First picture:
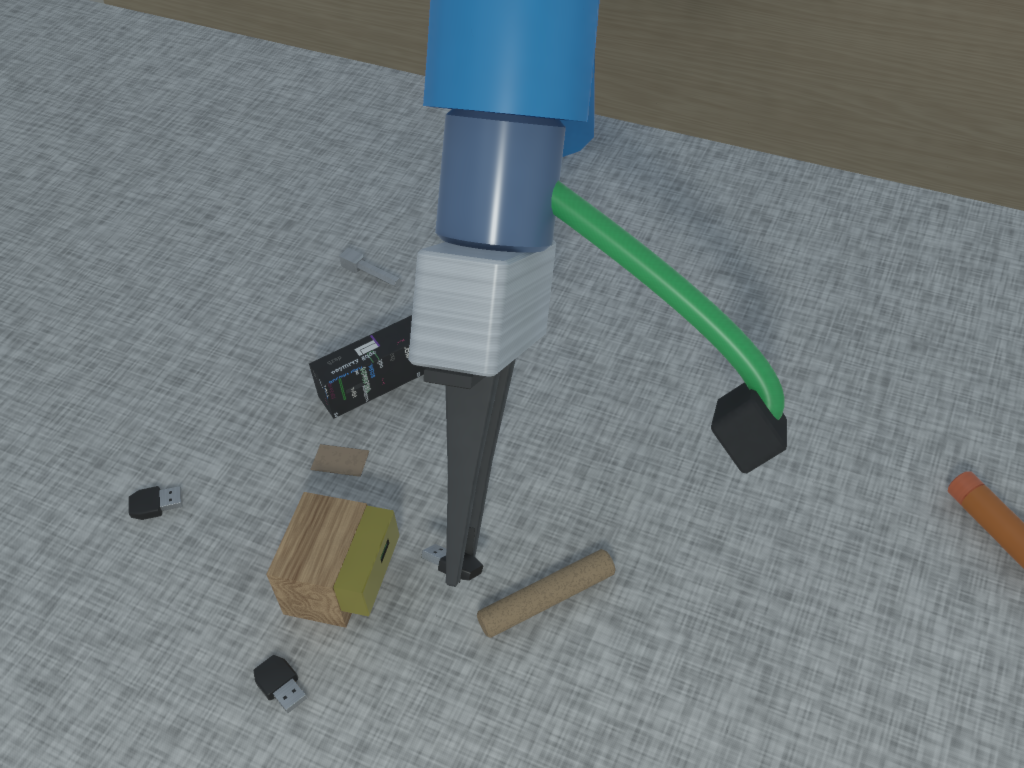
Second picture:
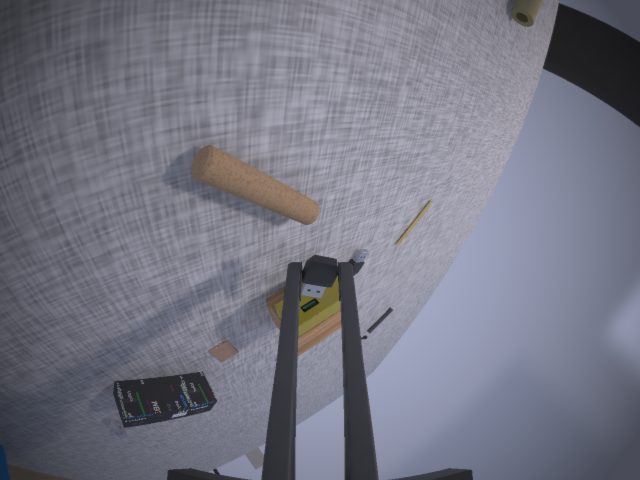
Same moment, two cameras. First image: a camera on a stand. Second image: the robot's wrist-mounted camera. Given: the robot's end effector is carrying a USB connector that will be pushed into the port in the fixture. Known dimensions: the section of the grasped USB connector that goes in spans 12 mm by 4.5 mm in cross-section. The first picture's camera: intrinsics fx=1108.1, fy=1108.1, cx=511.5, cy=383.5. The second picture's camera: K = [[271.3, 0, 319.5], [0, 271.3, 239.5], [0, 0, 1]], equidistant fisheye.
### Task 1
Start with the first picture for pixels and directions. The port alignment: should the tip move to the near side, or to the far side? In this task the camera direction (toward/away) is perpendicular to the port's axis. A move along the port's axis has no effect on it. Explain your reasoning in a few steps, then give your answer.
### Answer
The first picture: tip at (428, 550), port at (384, 550)
The second picture: tip at (311, 293), port at (309, 305)
Let g be the gap along the axis, d the offset away from the first picture's camera, and s the offset downward in the first picture
s ≈ -4.2 mm
In the first picture it looks 21.4 mm out along the axis: 0.96 g + 0.29 d = 21.4
In the second picture it looks 1.2 mm across the axis (right is positive): -0.88 d + 0.47 s = 1.2
Solving: g = 23.4 mm, d = -3.6 mm
=> far side
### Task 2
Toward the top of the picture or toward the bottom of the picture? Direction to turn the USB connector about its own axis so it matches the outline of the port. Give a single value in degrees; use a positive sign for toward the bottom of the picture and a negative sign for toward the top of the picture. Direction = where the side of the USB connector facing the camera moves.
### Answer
36
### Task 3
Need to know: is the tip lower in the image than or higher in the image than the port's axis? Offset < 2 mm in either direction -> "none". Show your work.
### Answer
Tip at (428, 550), port at (384, 550)
Gap along the axis ≈ 23.4 mm
Pushed straight in, it lands at (384, 542)
Its miss has a component of 8.3 px toward the top of the picture
Scale that way ≈ 1.97 px/mm
Offset = 8.3 / 1.97 = 4.2 mm
=> higher
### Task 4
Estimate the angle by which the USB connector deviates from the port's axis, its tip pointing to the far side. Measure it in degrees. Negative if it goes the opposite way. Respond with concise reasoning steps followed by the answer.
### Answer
If it were straight, the USB connector would be seen about 76° from end-on
It's seen about 64° from end-on
Its back end leans 76 - 64 = 12° to the near side, so its tip points to the far side
=> 12
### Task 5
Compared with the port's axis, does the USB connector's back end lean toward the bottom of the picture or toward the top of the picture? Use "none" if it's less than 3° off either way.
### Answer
down
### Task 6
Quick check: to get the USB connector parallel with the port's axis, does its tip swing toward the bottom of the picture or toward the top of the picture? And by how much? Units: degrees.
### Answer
12° down
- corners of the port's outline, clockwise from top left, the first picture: (388, 537), (389, 543), (381, 563), (380, 558)
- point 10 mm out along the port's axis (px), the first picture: (403, 554)
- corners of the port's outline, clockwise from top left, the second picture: (299, 307), (315, 297), (319, 303), (304, 312)
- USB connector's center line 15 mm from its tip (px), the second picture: (317, 277)
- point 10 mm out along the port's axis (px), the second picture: (309, 297)
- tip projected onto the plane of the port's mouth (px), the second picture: (312, 312)
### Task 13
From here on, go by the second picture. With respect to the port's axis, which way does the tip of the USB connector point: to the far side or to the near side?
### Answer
near side
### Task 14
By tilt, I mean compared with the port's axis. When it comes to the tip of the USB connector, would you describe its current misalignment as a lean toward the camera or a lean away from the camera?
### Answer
Toward
